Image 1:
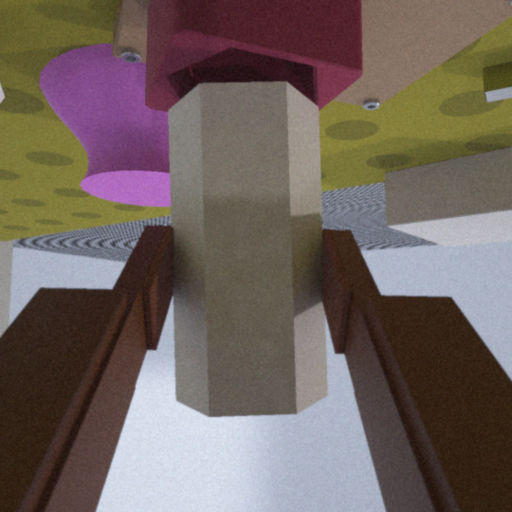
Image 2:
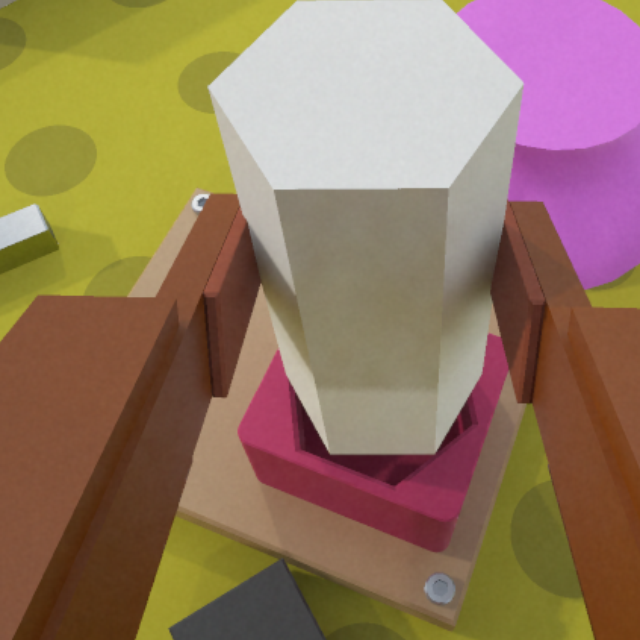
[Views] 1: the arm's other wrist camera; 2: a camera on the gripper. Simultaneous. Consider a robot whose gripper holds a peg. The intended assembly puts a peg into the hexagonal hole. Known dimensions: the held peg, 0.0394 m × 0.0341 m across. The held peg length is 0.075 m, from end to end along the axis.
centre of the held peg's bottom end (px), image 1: (243, 108)
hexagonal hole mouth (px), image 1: (246, 92)
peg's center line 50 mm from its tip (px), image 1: (249, 299)
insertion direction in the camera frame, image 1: [0.01, -0.99, 0.10]
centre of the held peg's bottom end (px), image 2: (383, 373)
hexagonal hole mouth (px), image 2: (380, 388)
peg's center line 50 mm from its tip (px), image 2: (373, 215)
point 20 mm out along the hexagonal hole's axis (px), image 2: (380, 346)
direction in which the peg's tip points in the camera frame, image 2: [0.02, 0.58, 0.82]
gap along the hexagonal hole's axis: 4 mm
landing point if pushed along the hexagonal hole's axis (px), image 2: (383, 381)
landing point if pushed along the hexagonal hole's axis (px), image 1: (243, 94)
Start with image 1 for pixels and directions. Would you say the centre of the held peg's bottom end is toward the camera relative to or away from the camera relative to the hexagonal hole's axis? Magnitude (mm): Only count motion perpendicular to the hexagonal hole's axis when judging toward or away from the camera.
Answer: away, 2 mm
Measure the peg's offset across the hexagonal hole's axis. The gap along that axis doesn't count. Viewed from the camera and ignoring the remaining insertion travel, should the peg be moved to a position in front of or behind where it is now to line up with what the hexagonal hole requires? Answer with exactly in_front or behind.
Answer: in_front
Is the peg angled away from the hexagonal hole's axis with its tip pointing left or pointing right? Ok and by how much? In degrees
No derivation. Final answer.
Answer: left, 2 deg
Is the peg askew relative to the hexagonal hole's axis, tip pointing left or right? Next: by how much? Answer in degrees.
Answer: left, 2 deg
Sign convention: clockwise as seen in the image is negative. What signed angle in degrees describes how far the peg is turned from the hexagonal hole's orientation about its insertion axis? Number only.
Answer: 21
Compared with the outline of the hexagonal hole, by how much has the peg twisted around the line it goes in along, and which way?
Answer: Anticlockwise, 21°.
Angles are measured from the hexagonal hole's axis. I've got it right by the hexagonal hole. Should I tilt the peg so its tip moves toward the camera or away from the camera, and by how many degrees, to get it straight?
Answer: Tip away from the camera, 5°
